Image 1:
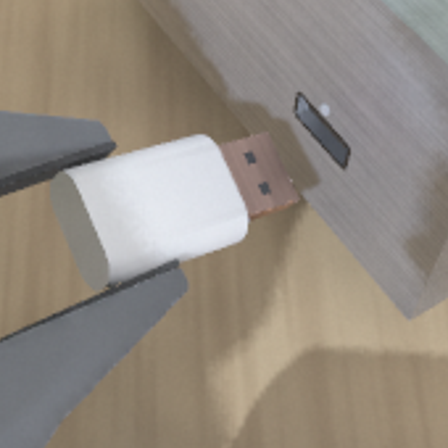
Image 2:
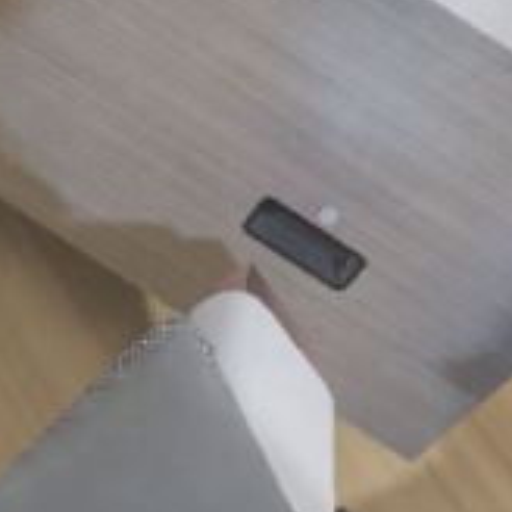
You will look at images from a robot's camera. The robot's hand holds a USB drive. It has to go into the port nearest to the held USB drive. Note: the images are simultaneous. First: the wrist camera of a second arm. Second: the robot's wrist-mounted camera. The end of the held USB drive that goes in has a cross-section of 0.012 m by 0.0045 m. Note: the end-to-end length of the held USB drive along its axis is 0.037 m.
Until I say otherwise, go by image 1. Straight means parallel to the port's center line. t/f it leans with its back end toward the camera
true

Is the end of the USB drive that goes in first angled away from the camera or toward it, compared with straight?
away

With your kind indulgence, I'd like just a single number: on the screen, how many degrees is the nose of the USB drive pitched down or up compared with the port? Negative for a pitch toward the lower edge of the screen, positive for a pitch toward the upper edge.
-8°

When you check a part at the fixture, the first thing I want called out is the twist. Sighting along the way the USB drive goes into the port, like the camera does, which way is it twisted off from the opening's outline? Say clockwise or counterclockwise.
clockwise

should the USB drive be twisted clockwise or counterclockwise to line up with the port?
counterclockwise

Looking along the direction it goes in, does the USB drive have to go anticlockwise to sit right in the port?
Yes

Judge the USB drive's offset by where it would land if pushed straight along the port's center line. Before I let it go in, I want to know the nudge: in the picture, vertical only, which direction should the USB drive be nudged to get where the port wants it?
Up

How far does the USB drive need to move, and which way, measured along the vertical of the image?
2.3 mm toward the top

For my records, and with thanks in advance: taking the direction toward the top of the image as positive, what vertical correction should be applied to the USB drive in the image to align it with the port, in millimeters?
+2.3 mm

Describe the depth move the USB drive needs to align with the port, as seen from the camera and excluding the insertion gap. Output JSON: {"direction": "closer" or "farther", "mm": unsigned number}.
{"direction": "closer", "mm": 4.1}
